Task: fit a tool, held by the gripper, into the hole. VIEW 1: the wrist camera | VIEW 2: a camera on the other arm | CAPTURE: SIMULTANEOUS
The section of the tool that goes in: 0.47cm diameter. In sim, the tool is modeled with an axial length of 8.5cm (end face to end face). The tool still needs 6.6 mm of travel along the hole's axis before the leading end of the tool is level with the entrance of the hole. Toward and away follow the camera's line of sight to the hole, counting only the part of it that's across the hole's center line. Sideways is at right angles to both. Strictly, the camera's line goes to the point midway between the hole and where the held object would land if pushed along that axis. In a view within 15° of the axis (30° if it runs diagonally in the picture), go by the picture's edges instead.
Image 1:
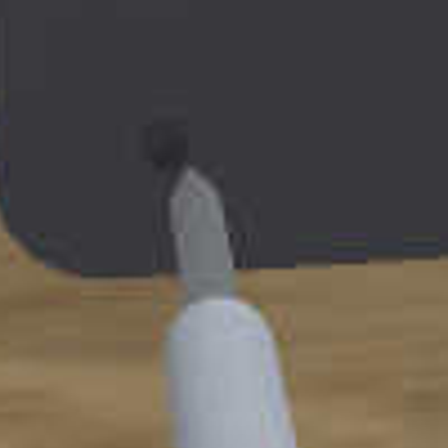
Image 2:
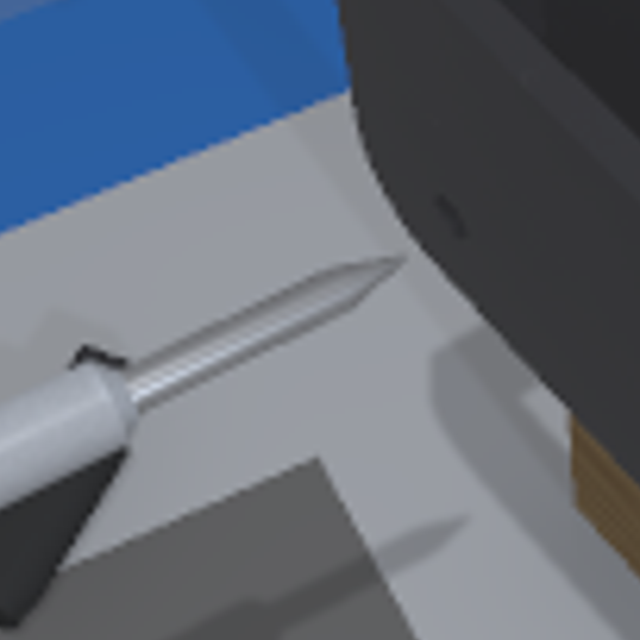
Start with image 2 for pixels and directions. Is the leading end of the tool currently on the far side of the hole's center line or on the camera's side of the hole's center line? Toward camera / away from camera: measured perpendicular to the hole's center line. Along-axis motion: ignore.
camera's side

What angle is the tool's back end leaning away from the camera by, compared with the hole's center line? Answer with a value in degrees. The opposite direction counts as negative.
4

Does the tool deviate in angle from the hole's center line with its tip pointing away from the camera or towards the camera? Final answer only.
towards

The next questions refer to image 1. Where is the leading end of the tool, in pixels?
[189, 170]

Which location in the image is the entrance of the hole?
[164, 145]

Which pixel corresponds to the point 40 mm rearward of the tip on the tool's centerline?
[229, 410]

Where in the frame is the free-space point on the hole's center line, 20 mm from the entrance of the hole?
[205, 240]

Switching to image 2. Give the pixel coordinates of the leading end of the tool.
[404, 257]

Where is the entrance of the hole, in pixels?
[451, 218]

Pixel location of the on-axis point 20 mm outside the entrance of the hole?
[284, 320]

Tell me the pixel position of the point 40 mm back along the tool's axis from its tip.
[37, 437]

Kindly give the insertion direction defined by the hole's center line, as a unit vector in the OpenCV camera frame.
[0.76, -0.48, 0.43]

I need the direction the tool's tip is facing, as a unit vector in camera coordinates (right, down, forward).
[0.83, -0.41, 0.37]

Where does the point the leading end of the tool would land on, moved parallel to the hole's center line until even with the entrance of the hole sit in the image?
[458, 224]

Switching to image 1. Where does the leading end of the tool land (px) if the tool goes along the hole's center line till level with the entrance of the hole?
[177, 141]
